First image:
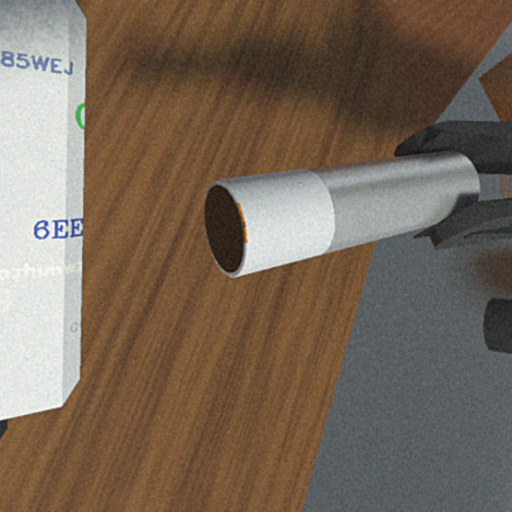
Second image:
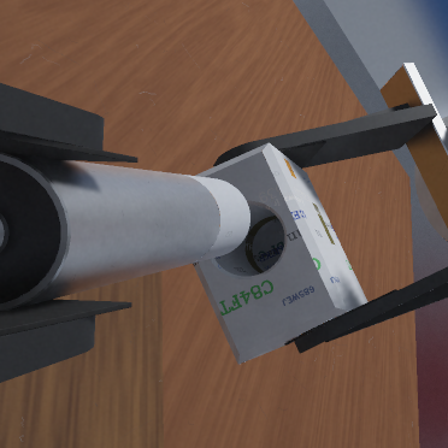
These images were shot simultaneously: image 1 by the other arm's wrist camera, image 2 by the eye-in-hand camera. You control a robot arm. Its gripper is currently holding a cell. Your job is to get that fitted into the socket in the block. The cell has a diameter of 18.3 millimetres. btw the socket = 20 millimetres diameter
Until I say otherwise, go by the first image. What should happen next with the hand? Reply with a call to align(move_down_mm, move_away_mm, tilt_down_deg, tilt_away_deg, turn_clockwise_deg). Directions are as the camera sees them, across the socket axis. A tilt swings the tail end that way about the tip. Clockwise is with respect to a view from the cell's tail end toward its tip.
align(-2.9, 1.3, 8, -1, 0)
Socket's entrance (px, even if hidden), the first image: [68, 216]
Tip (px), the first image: [222, 229]
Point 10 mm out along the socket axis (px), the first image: [136, 214]
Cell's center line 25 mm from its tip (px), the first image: [331, 207]
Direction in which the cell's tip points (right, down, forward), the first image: [-0.78, 0.13, -0.62]
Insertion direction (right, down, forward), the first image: [-0.80, -0.02, -0.60]
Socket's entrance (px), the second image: [246, 239]
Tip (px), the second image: [209, 217]
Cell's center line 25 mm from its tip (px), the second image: [156, 221]
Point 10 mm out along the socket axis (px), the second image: [232, 236]
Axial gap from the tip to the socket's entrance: 24.5 mm
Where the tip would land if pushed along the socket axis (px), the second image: [247, 228]
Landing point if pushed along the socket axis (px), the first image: [69, 235]
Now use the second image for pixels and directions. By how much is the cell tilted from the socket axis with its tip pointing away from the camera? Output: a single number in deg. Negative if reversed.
4
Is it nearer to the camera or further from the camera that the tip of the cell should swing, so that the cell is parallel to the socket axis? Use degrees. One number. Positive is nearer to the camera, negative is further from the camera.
4
